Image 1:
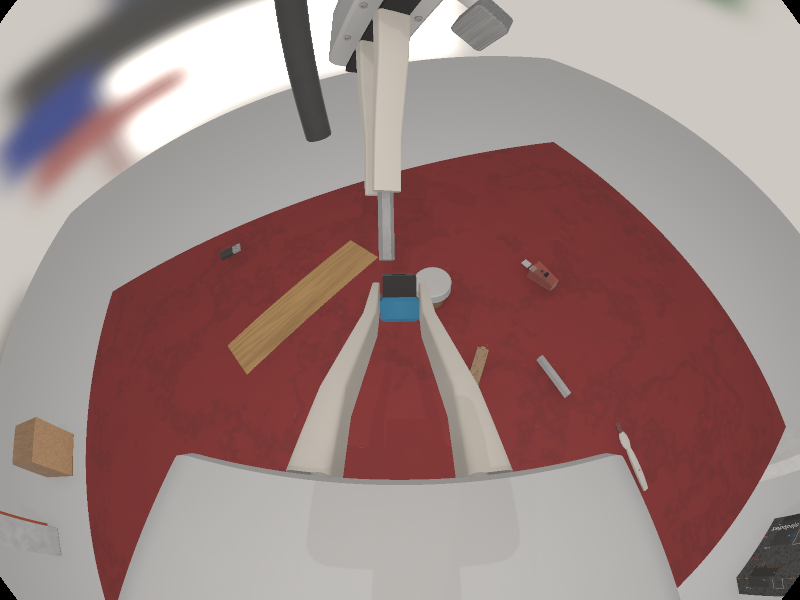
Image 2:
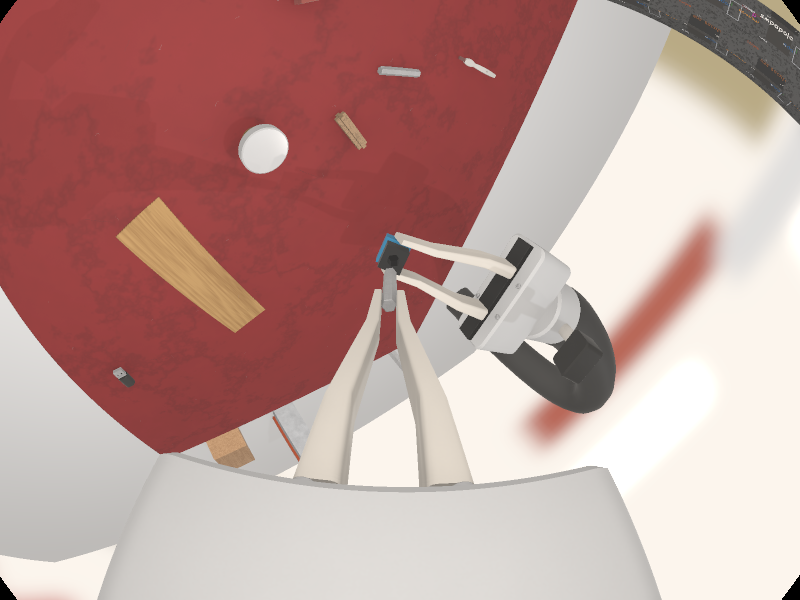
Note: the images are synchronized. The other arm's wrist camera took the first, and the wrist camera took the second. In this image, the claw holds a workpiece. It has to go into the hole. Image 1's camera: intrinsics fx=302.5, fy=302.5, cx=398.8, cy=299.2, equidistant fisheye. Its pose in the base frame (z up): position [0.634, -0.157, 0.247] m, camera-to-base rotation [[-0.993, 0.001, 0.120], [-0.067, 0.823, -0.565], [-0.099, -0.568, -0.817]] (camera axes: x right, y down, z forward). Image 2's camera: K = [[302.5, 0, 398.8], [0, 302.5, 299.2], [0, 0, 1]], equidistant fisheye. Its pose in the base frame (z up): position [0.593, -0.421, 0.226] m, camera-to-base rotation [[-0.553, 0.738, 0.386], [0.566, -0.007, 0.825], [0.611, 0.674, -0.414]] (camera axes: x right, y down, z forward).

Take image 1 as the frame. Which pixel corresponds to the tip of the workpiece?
(386, 260)
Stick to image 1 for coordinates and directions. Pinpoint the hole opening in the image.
(398, 274)
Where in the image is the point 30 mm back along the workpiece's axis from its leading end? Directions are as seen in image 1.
(385, 204)
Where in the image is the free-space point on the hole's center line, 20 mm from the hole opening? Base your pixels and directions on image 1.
(397, 236)
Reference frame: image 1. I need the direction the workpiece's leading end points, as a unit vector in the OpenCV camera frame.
[0.02, 0.99, 0.15]
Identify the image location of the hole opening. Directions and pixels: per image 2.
(393, 260)
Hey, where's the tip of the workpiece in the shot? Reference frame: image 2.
(390, 273)
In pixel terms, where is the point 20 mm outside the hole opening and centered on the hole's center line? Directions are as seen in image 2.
(393, 272)
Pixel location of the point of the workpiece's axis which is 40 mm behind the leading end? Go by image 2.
(389, 302)
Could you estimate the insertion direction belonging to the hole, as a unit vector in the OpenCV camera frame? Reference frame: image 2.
[-0.01, -0.47, 0.88]
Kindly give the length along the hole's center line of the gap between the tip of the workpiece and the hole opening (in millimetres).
8 mm
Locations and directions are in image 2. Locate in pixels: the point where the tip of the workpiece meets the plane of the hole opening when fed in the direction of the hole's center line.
(390, 268)
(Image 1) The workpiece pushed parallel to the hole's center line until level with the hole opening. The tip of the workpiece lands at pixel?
(387, 274)
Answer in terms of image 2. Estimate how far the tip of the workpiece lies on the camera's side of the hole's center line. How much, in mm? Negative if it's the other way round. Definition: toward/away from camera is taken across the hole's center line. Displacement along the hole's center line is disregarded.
-6
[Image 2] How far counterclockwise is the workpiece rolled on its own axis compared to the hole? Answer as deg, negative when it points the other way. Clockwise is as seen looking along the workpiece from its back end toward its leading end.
3
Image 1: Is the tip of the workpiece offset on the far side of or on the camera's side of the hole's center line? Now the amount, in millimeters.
Camera's side, 1 mm
